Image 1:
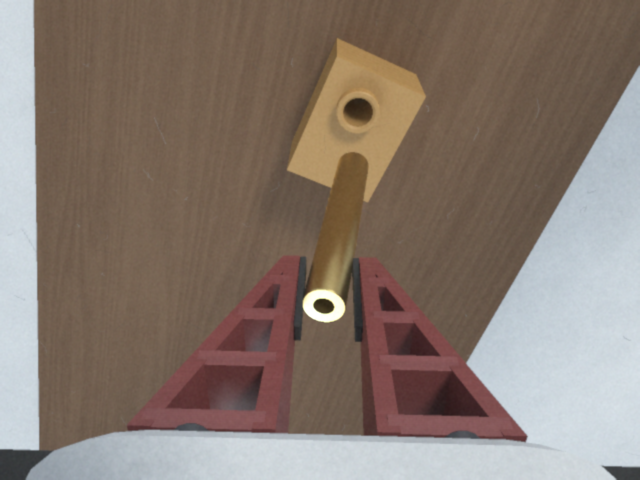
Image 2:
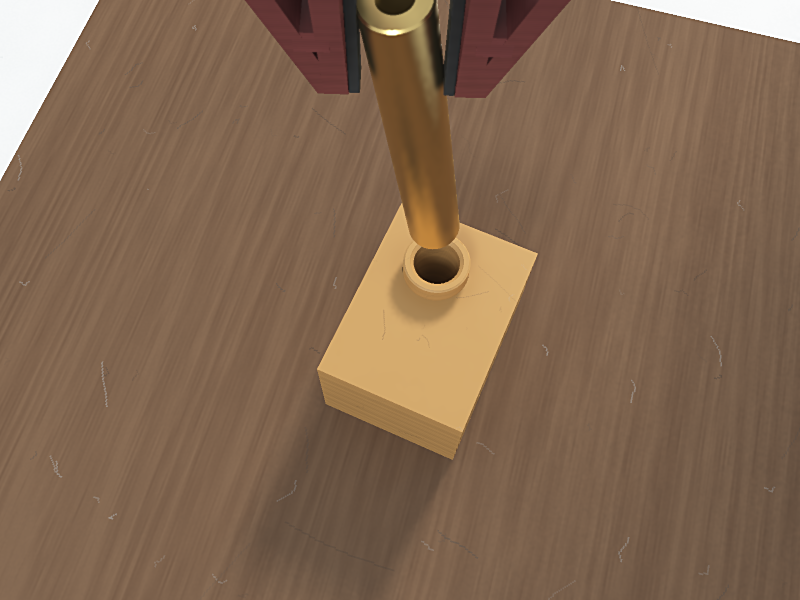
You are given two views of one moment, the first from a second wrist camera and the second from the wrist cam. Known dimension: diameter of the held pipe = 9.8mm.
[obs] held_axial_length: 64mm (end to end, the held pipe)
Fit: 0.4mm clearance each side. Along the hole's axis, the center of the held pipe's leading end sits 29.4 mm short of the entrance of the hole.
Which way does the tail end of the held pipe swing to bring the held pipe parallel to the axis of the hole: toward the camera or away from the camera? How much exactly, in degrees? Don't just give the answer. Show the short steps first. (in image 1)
If it were straight, the held pipe would be seen about 25° from end-on
It's seen about 29° from end-on
Its tail end leans 29 - 25 = 4° away from the camera, so its tip points toward the camera
=> Toward, 4°
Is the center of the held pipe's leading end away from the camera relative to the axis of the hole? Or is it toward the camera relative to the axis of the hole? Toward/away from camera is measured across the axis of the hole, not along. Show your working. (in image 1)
Image 1: tip at (353,166), hole at (358,113)
Image 2: tip at (433,225), hole at (437,261)
Let g be the gap along the axis, d the offset away from image 1's camera, and s the offset to the right in image 1
s ≈ -3.0 mm
In image 1 it looks 15.9 mm out along the axis: 0.34 g + 0.94 d + 0.02 s = 15.9
In image 2 it looks 6.7 mm out along the axis: 0.44 g - 0.88 d + 0.2 s = 6.7
Solving: g = 29.3 mm, d = 6.4 mm
=> Away
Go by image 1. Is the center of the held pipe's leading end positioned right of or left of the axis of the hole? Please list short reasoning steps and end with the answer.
Tip at (353,166), hole at (358,113)
Gap along the axis ≈ 29.4 mm
Pushed straight in, it lands at (351,131)
Its miss has a component of 8.4 px left
Scale that way ≈ 2.81 px/mm
Offset = 8.4 / 2.81 = 3.0 mm
=> Left
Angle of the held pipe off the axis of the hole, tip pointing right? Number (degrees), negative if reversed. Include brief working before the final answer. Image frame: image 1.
Tip at (353,166)
50 mm back along its center line: (332,265)
If it were straight, that would be at (358,256)
The difference has a component of 27.3 px left
At about 4.21 px/mm, that's 27.3 / 4.21 = 6.5 mm
Its tail end leans asin(6.5 / 50) = 7° that way, so its tip points right
=> 7
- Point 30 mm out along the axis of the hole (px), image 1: (361,147)
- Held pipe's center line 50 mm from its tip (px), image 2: (407,69)
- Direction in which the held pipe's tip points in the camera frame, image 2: [0.11, 0.32, 0.94]
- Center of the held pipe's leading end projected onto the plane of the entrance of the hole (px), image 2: (427,287)
